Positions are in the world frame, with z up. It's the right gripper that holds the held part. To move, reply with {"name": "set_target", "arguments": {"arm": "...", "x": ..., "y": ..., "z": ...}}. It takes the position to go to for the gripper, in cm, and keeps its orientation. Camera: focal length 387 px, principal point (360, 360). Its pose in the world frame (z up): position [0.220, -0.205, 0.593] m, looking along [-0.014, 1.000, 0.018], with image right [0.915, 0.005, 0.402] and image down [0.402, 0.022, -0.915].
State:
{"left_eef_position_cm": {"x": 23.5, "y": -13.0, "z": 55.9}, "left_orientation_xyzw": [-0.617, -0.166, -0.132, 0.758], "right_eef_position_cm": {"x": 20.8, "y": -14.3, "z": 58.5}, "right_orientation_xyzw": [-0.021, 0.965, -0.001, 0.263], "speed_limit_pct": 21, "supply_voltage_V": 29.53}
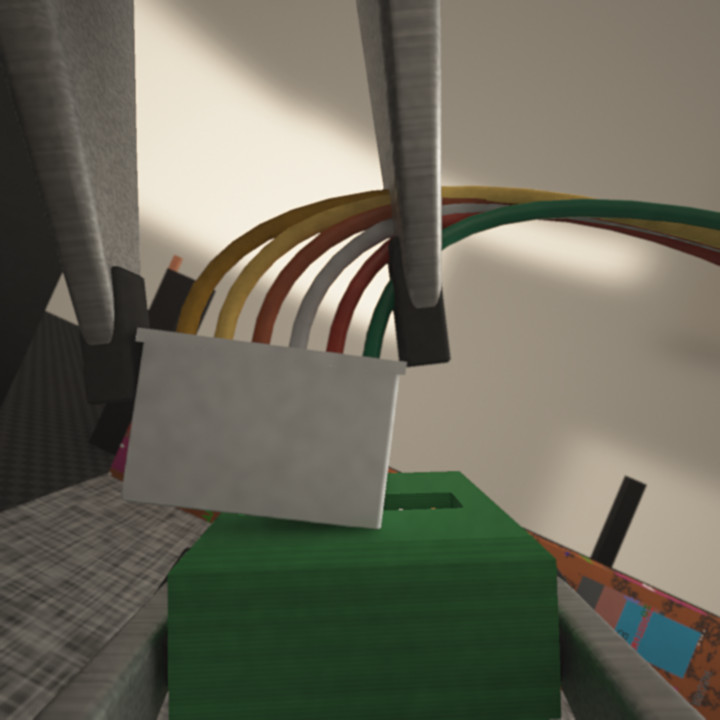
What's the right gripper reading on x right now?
20.8 cm
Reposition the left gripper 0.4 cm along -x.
{"name": "set_target", "arguments": {"arm": "left", "x": 23.1, "y": -13.0, "z": 55.9}}
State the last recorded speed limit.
21%
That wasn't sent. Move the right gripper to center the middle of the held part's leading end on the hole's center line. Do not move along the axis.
{"name": "set_target", "arguments": {"arm": "right", "x": 22.1, "y": -13.4, "z": 59.1}}
